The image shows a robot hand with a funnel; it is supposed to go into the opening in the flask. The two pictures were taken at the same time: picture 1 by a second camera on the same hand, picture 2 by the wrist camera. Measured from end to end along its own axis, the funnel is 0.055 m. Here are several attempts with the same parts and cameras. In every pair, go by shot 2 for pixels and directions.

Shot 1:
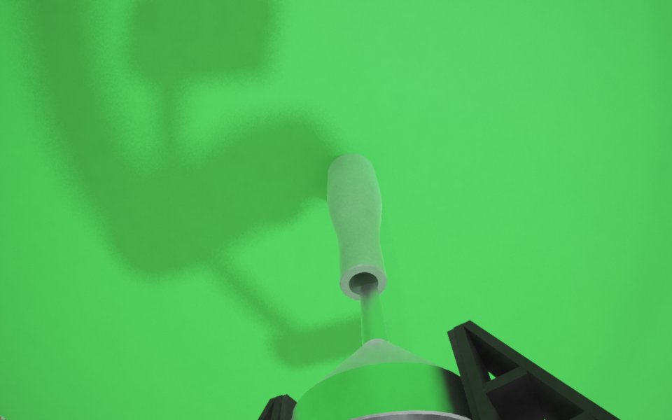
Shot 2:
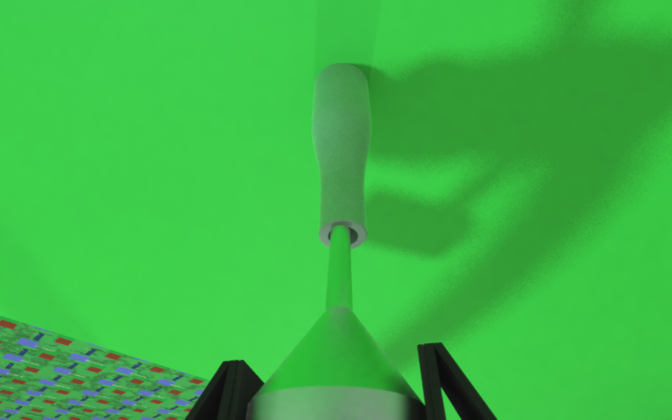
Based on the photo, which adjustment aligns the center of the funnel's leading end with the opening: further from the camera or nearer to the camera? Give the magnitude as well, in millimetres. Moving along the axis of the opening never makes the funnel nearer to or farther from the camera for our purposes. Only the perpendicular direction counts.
2.7 mm further
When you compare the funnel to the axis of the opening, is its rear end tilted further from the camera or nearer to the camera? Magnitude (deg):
4° further
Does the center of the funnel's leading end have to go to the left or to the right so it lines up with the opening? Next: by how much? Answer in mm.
0.7 mm right
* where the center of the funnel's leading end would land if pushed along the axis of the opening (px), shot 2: [340, 230]
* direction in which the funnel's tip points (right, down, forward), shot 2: [0.02, -0.79, 0.62]

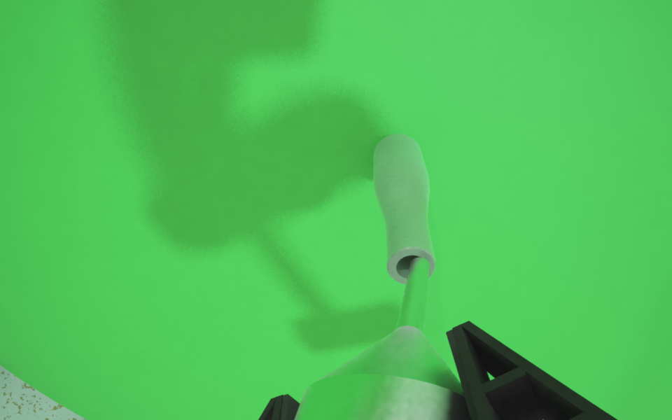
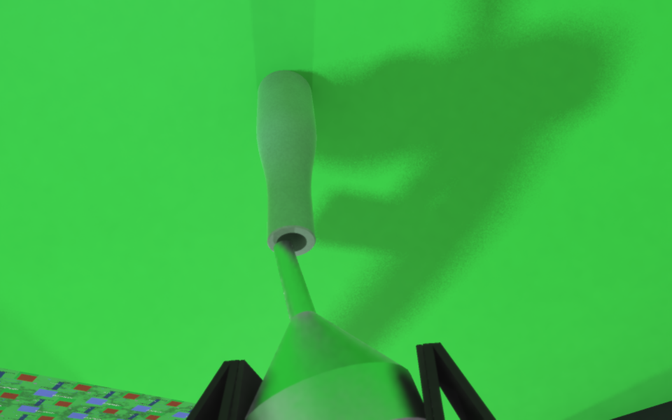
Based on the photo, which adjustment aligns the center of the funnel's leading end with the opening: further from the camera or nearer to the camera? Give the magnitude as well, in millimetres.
0.9 mm nearer
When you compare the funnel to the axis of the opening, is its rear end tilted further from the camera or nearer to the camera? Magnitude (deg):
2° nearer
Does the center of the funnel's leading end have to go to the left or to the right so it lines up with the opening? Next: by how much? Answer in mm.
2.5 mm right
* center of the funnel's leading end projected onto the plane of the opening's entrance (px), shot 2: [282, 245]
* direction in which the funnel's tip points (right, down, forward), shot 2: [-0.30, -0.68, 0.67]
